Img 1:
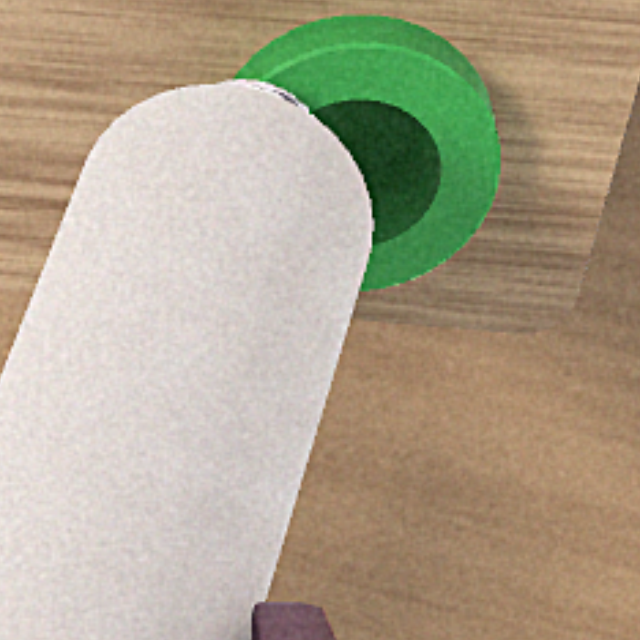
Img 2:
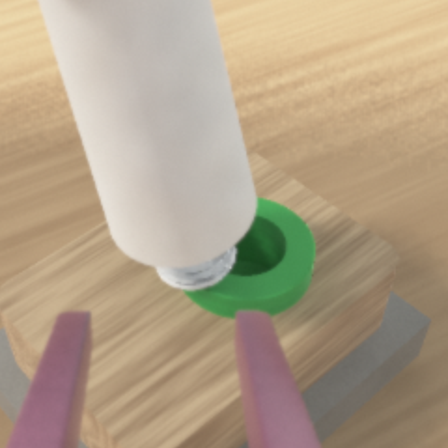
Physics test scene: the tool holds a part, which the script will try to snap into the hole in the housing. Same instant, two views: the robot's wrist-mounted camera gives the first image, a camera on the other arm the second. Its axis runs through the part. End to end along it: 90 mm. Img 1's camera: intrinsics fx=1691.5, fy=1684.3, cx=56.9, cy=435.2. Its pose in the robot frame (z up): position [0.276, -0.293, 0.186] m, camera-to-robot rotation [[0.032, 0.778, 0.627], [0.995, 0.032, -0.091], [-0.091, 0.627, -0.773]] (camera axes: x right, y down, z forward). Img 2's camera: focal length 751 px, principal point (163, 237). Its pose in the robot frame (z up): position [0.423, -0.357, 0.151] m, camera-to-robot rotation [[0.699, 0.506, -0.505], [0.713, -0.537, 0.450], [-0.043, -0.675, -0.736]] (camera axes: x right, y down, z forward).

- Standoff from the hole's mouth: 1.9 mm
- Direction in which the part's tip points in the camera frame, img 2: [0.20, 0.62, 0.76]
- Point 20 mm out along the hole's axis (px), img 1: (364, 291)
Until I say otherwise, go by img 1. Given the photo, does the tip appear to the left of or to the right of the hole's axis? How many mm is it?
10.2 mm left
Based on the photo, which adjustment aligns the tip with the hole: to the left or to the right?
Right
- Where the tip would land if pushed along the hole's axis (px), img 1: (246, 143)
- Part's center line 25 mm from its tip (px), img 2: (170, 167)
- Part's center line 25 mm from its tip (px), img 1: (201, 280)
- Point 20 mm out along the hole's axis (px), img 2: (248, 168)
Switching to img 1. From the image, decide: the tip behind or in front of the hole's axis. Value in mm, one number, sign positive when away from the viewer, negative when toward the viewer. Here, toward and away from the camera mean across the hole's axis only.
-4.3
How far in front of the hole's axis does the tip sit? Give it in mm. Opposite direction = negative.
4.3
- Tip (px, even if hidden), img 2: (195, 258)
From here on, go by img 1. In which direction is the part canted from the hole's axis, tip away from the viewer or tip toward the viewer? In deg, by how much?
5° away
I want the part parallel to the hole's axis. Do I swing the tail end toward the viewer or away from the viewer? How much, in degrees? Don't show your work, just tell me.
5° away
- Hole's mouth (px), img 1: (354, 176)
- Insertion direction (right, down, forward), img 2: [0.04, 0.68, 0.74]
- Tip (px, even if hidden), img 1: (246, 153)
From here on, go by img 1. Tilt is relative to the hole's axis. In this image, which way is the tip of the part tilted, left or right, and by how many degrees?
Right, 8 degrees
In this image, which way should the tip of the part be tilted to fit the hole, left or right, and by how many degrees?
Left, 8 degrees
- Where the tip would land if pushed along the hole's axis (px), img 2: (195, 264)
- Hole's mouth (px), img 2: (244, 243)
